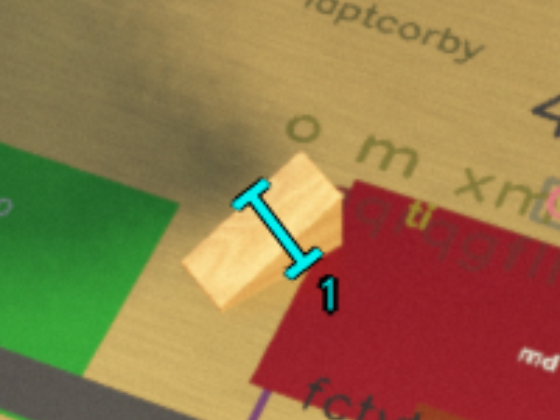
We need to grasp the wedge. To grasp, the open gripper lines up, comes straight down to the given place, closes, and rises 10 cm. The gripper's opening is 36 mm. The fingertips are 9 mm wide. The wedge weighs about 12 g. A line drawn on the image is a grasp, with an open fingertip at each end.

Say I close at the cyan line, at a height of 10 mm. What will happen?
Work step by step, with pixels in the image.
Open fingertips: (250, 194) and (303, 263)
Way in: clear.
The fingers overlap it by 12 mm from their tips.
Width at the pads: 24 mm
Once gripped, the pads press on it head-on.
Weight: about 12 g
Center of mass: (278, 229), 1 mm horizontally from the middle of where it's gripped
The pads can hold that.
Answer: It's held firmly, and lifts cleanly.
